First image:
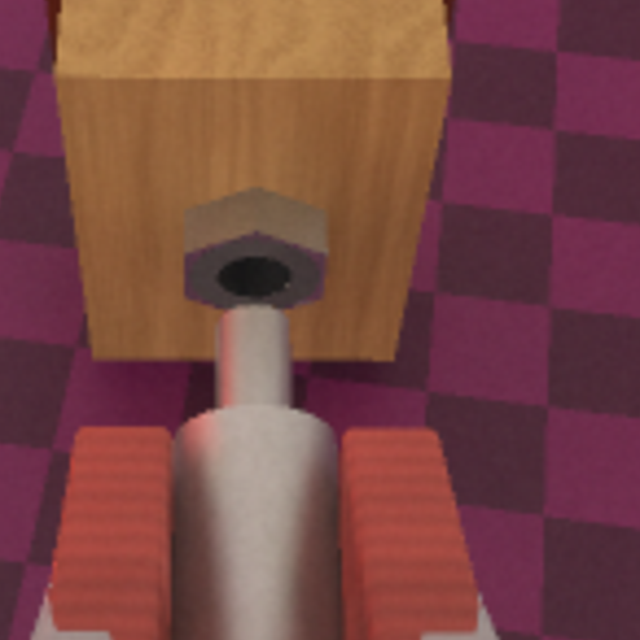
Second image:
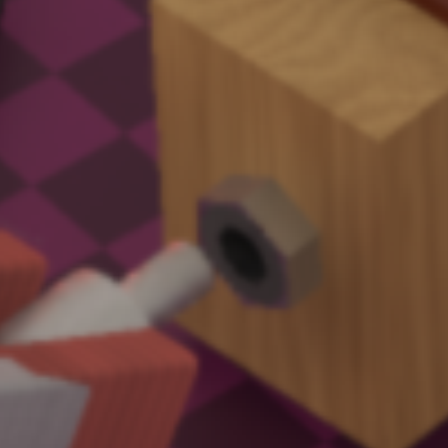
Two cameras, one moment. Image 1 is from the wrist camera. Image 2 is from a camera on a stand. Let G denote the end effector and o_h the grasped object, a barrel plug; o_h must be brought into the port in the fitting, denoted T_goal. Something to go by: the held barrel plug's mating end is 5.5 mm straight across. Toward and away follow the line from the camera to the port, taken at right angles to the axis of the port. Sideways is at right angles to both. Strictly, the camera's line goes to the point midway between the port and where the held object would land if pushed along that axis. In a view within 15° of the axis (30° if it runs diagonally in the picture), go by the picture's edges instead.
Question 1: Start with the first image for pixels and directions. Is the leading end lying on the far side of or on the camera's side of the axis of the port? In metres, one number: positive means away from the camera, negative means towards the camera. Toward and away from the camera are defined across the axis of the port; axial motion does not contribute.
-0.0028
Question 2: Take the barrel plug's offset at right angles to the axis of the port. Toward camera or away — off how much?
2.8 mm toward the camera.
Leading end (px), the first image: [253, 315]
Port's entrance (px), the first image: [254, 277]
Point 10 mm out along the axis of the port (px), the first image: [255, 385]
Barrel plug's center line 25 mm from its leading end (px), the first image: [256, 628]
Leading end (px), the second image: [198, 262]
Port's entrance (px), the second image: [242, 254]
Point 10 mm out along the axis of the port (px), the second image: [165, 312]
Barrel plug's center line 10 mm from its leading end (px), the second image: [120, 320]
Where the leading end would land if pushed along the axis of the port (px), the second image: [240, 231]
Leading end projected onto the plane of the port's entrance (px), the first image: [253, 257]
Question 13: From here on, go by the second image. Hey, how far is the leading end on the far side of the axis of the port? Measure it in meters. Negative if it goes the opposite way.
-0.0022
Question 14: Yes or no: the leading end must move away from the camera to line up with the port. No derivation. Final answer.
Yes
